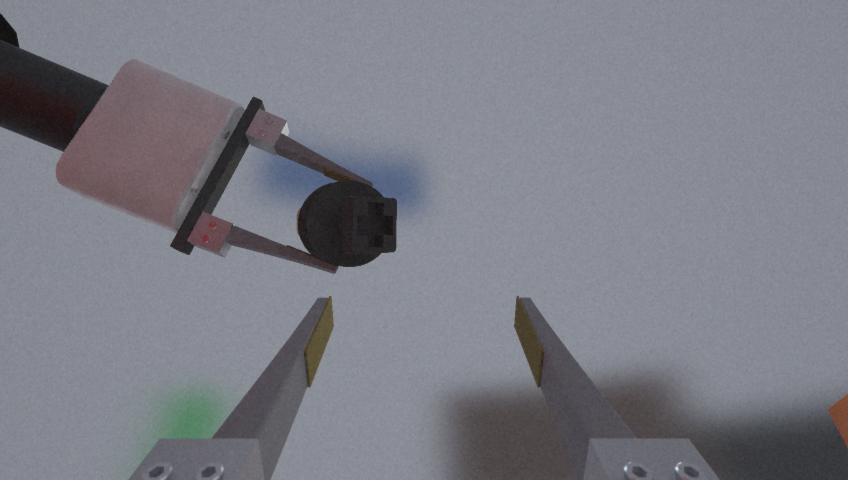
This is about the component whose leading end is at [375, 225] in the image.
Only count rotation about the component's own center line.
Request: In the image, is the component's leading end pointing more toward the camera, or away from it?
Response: Toward
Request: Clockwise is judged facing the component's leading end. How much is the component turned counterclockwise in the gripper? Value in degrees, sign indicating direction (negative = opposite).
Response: 27.3
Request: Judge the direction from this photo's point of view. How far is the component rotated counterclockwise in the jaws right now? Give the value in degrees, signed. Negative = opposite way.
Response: 27.3
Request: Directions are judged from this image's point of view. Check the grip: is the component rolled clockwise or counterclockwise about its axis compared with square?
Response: Counterclockwise
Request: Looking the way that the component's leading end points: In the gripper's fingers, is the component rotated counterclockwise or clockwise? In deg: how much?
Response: Clockwise, 27.3°
